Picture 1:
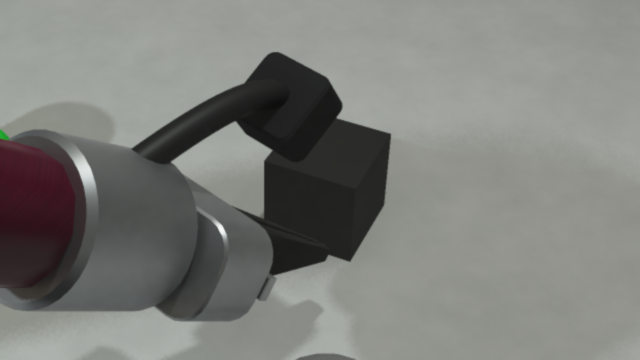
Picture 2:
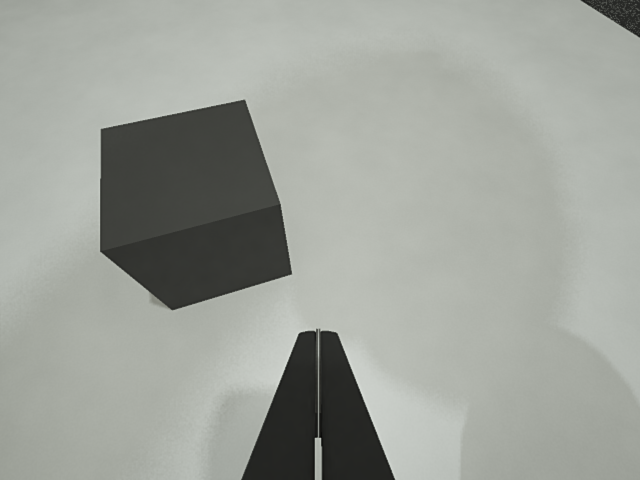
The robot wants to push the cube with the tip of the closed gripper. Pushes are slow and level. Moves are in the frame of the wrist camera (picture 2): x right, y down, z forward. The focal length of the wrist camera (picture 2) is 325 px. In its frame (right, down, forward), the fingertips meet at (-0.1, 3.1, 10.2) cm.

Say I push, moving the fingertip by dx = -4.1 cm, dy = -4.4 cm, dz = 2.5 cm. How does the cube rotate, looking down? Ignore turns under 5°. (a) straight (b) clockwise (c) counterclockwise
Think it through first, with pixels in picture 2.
The push goes from (318, 339) to (214, 207).
In picture 2, it goes mostly up.
The center of mass is at (207, 209). Projected to the push's height, it's at (193, 183).
The push's line passes through the center of mass.
Pushing up, through the center of mass, slides it with almost no turn.
Answer: a

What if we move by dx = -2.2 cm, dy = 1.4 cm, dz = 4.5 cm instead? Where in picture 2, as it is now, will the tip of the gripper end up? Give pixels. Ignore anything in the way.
(270, 339)

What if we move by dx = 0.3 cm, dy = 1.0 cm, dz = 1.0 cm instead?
(325, 358)
